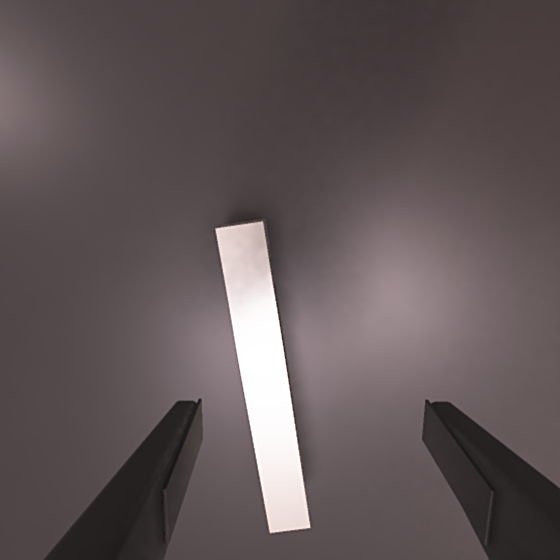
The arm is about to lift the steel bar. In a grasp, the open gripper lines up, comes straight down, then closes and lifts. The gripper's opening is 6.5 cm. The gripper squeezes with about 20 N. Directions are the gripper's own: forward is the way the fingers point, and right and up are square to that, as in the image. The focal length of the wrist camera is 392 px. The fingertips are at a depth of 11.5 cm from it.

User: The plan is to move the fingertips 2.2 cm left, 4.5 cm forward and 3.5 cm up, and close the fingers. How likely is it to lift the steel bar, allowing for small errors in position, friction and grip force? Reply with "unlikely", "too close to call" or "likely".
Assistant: too close to call

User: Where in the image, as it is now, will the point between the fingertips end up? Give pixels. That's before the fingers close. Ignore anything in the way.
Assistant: (247, 273)

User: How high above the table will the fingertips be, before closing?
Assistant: 2.5 cm
